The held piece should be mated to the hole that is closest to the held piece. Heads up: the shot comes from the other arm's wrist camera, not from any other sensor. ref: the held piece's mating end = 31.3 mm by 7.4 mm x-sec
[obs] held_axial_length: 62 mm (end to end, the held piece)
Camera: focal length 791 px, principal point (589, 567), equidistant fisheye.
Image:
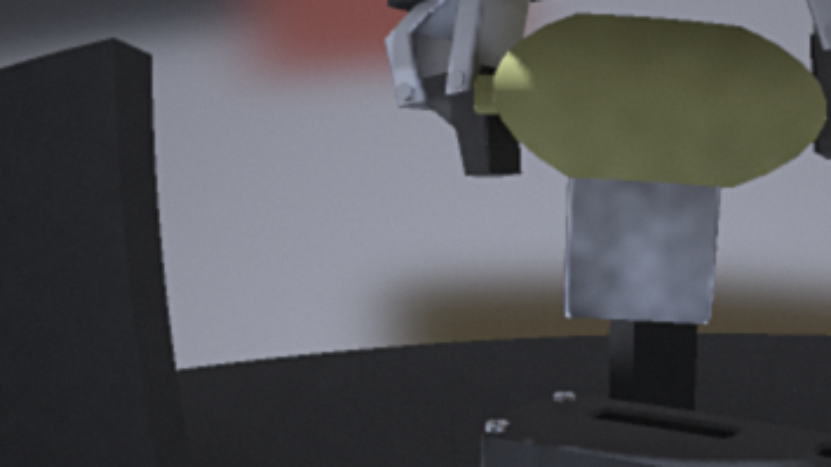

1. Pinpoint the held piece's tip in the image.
(636, 317)

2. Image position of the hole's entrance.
(662, 421)

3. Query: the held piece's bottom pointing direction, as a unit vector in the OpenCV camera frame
[-0.04, 0.87, 0.49]

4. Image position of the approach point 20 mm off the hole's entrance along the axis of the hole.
(665, 331)

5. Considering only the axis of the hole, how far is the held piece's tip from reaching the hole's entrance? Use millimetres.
22.6 mm

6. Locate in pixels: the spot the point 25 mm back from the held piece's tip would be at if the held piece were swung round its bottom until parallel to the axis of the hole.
(637, 201)

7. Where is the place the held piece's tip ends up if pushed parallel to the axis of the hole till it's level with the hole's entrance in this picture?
(634, 417)

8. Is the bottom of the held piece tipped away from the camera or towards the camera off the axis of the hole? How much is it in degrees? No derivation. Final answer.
2 deg away

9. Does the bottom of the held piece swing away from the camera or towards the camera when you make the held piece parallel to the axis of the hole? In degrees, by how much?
2 deg towards

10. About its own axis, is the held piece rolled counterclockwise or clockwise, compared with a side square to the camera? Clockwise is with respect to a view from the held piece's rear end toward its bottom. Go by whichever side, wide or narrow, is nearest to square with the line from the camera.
Counterclockwise

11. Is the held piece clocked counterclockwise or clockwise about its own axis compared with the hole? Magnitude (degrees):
30 deg counterclockwise

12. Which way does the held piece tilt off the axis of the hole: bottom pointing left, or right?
Left

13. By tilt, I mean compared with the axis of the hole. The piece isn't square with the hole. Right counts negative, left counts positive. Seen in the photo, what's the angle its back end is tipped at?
-3°

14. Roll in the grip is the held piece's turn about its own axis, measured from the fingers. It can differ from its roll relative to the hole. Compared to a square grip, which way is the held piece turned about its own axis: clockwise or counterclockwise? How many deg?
30 deg counterclockwise

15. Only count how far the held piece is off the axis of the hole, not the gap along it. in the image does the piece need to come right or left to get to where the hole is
right

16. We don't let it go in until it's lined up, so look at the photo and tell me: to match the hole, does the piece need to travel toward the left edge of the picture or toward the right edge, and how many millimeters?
Toward the right edge, 6.2 mm

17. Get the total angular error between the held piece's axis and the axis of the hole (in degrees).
3
